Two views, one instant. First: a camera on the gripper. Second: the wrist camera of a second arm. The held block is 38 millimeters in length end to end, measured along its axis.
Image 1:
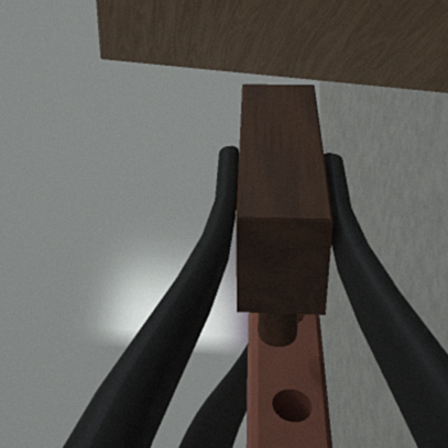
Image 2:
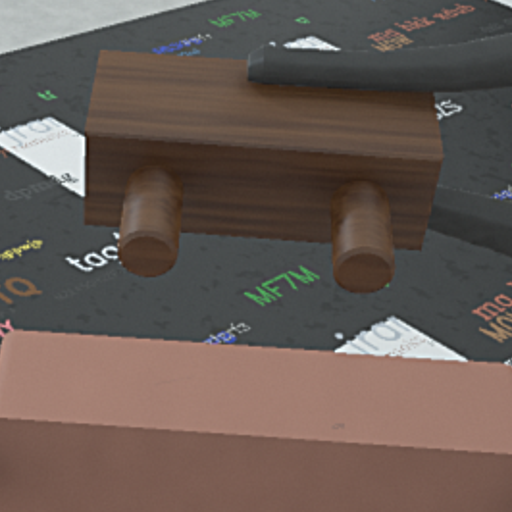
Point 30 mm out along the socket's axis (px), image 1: [303, 255]
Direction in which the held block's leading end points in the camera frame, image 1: [0.03, 0.86, 0.51]
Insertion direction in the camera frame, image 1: [-0.04, 0.87, 0.50]
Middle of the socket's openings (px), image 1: [289, 354]
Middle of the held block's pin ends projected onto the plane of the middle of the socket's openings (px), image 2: [256, 363]
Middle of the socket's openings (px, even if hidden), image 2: [259, 395]

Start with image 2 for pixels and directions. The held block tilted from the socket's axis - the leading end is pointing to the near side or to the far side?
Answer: Far side

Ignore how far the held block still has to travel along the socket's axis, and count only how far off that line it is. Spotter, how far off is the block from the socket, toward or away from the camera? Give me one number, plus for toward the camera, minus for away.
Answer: +5 mm

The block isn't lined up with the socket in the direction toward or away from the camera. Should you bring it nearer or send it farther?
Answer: Farther
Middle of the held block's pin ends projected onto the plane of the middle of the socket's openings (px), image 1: [268, 350]
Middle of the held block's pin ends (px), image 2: [255, 265]

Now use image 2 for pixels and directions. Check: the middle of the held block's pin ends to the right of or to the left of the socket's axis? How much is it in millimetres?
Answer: 0 mm
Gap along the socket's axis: 20 mm

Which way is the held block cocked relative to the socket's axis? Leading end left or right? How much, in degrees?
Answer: Left, 2°

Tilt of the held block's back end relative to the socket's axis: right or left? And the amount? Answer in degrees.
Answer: Right, 2°
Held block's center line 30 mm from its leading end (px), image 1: [279, 174]
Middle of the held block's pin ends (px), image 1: [276, 285]
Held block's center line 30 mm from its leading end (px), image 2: [258, 136]
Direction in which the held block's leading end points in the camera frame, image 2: [-0.10, 0.69, -0.71]
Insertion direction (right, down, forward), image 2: [-0.08, 0.65, -0.76]
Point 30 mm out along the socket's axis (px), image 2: [256, 254]

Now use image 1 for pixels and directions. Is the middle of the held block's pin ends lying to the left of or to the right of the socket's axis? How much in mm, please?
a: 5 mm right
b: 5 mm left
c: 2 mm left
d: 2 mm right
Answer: b
